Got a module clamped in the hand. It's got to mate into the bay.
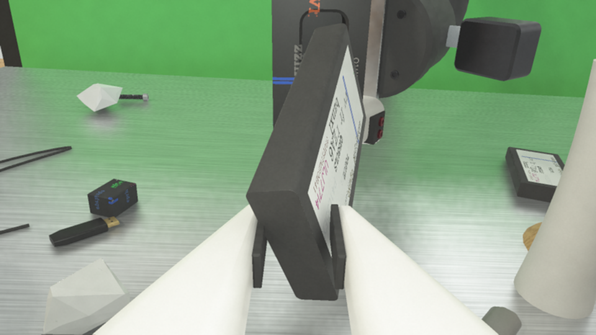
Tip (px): (341, 77)
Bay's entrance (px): (322, 72)
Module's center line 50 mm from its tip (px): (319, 164)
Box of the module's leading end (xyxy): [312, 22, 366, 124]
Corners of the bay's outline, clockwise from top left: (302, 12), (346, 12), (339, 125), (300, 124)
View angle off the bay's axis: 13 deg
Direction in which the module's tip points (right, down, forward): [0.21, -0.67, 0.71]
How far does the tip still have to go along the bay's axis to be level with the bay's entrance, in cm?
Hard to tell from nearly end-on: probably 0.90 to 2.80 cm. A side view would settle it.
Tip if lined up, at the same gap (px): (324, 83)
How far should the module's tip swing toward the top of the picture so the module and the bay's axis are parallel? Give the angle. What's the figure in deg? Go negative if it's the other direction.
-17
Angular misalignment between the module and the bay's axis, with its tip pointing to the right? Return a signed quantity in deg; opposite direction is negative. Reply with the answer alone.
12
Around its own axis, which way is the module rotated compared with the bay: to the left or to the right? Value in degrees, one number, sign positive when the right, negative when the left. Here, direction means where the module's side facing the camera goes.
-15
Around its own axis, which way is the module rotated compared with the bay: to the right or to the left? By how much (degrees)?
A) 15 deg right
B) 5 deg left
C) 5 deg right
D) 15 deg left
D
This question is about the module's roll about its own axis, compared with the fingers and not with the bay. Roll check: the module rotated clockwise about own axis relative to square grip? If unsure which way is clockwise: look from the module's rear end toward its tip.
No
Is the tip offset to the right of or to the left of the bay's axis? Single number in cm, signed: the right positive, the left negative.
0.64
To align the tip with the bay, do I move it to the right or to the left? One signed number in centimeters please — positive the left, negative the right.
0.64
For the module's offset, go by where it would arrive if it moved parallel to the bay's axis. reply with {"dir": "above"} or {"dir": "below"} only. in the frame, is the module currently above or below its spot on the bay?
{"dir": "above"}
